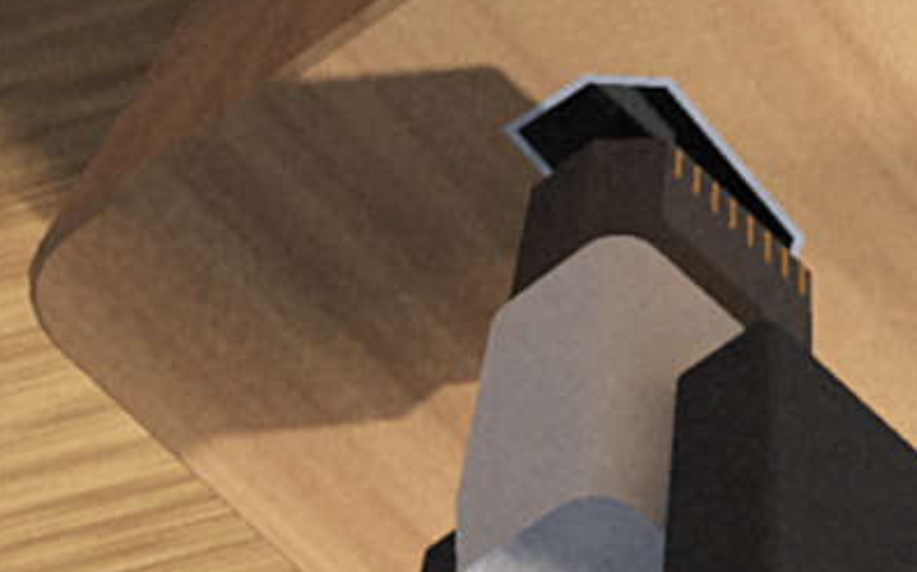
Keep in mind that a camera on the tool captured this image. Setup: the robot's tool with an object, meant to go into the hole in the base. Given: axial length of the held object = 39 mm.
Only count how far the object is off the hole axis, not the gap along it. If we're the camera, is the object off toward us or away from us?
away from us
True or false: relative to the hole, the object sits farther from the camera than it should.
True
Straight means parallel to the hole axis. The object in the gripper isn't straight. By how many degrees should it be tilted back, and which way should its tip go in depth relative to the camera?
4°, tip away from the camera
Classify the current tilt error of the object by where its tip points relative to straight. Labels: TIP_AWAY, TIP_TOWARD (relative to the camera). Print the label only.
TIP_TOWARD
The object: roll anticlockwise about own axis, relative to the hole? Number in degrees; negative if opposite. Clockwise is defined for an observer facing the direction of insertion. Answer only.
5
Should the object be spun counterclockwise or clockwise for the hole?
Clockwise
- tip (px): (688, 242)
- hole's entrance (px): (671, 201)
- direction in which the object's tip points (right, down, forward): [0.00, -0.50, 0.86]
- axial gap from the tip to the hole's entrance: 3.0 mm
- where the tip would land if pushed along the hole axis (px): (690, 221)
